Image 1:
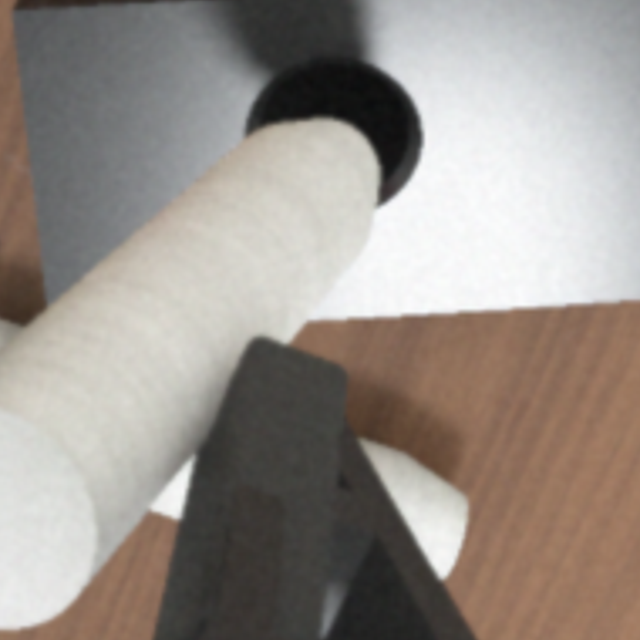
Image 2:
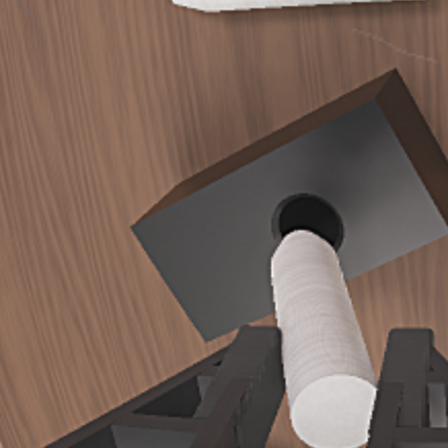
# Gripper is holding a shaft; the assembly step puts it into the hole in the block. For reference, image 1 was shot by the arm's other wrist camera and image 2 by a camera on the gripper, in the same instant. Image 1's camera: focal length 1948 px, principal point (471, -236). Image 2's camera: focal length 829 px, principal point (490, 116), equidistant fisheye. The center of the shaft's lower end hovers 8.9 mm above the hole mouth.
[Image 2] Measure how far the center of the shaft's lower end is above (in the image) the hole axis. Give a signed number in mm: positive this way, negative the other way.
-1.3
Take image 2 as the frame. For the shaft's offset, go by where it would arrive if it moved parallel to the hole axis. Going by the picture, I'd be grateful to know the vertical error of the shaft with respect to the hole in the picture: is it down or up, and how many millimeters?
Down, 1.3 mm
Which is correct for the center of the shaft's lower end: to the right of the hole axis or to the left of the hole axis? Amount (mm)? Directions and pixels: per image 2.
right, 0.8 mm
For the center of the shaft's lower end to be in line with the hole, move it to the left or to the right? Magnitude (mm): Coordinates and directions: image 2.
left, 0.8 mm
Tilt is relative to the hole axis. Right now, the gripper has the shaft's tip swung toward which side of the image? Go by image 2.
Left
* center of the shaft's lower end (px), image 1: (329, 169)
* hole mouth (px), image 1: (334, 139)
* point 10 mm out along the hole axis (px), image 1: (330, 191)
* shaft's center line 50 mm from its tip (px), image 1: (76, 426)
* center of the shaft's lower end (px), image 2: (301, 250)
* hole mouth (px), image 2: (307, 228)
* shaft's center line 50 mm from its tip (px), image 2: (328, 373)
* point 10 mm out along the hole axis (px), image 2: (296, 247)
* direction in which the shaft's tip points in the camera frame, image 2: [-0.29, -0.25, 0.92]
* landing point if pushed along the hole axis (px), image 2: (311, 234)
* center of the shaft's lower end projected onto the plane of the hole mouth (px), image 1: (332, 124)
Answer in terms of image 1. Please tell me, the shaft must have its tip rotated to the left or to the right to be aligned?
To the left.
